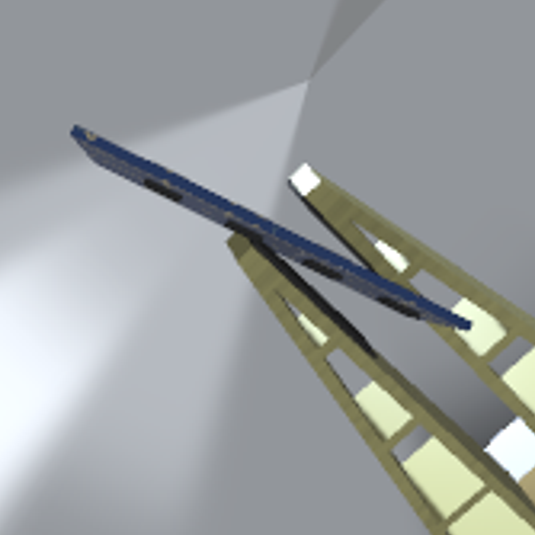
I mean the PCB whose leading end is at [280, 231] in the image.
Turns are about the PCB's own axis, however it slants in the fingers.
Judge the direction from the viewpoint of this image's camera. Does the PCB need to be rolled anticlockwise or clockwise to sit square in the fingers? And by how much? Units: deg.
19.9° clockwise
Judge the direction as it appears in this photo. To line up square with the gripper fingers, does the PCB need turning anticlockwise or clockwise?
Clockwise
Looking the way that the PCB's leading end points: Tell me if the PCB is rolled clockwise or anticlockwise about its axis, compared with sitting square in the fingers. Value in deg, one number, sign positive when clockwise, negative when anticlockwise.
19.9
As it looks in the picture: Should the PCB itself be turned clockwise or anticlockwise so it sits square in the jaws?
Clockwise
